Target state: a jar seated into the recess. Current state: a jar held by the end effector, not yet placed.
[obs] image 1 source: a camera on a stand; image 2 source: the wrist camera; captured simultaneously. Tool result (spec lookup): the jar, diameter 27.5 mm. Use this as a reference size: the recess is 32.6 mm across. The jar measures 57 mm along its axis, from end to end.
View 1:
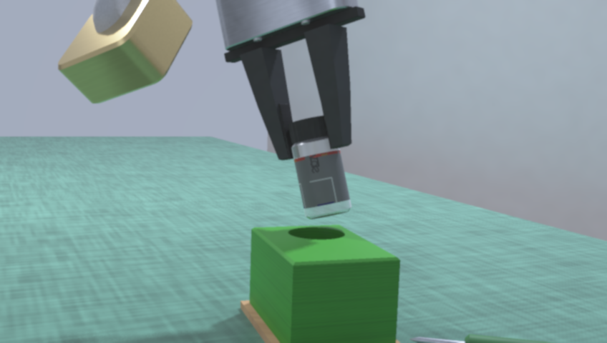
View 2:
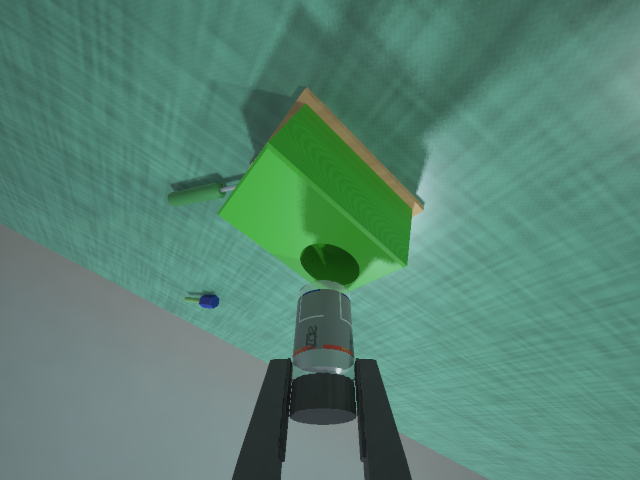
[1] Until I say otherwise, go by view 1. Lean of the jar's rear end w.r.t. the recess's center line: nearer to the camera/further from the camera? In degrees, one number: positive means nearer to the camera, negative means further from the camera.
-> -8
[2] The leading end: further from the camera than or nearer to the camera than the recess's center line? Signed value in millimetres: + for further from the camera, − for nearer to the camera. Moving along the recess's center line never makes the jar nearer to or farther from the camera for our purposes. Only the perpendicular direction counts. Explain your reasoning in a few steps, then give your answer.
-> View 1: leading end at (329, 215), recess at (316, 233)
View 2: leading end at (324, 293), recess at (329, 265)
Let g be the gap along the axis, d the offset away from view 1's camera, and s the offset to the right in view 1
s ≈ 6.9 mm
In view 1 it looks 10.7 mm out along the axis: 0.98 g + 0.21 d = 10.7
In view 2 it looks 2.5 mm across the axis (right is positive): 0.67 d - 0.74 s = 2.5
Solving: g = 8.5 mm, d = 11.4 mm
Final answer: 11.4
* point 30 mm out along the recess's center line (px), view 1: (318, 181)
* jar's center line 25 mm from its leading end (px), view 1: (320, 173)
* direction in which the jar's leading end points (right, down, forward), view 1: [0.20, 0.98, -0.02]
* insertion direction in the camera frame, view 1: [-0.04, 0.99, 0.12]
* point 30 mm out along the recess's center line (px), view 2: (311, 315)
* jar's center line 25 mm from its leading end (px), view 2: (323, 337)
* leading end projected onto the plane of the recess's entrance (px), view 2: (328, 280)
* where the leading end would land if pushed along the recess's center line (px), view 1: (328, 229)
